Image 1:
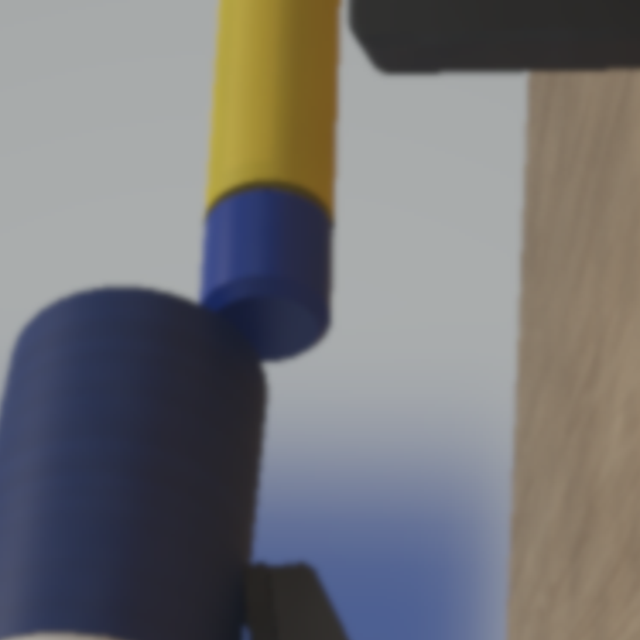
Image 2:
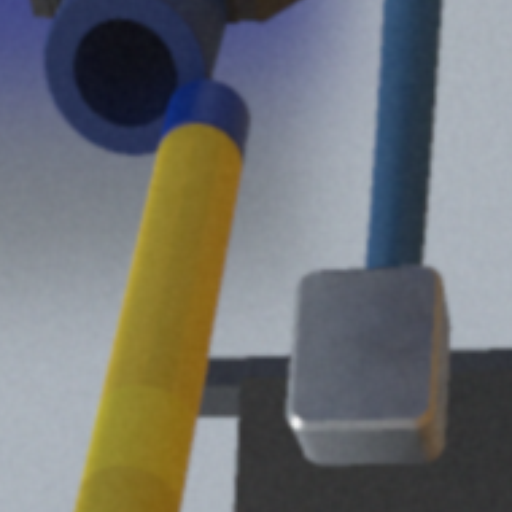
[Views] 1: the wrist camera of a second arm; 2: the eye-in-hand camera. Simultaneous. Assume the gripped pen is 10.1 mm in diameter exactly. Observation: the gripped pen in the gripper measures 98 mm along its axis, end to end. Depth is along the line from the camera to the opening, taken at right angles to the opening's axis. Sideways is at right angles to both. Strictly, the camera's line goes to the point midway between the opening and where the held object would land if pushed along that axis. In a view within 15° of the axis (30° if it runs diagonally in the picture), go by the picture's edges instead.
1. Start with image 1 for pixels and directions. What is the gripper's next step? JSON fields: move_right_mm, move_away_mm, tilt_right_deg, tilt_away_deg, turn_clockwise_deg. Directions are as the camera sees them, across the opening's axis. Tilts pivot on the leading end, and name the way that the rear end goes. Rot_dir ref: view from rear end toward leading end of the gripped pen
{"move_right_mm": -8.9, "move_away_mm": 6.5, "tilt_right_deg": 3, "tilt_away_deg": 9, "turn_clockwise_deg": 0}
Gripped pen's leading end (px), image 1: [264, 330]
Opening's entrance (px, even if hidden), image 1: [139, 382]
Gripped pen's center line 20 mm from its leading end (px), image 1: [274, 123]
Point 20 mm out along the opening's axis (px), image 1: [166, 209]
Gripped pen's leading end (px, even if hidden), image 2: [210, 113]
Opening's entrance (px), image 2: [125, 74]
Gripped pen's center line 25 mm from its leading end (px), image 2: [182, 248]
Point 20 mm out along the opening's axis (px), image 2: [96, 151]
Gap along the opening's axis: 0.8 mm
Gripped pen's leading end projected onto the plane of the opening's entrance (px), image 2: [211, 110]
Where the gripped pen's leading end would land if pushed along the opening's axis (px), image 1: [263, 337]
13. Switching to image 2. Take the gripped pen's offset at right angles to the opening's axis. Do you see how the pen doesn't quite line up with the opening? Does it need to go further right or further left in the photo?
It needs to go further left.
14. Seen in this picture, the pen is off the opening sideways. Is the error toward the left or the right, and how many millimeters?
Toward the right, 11.0 mm
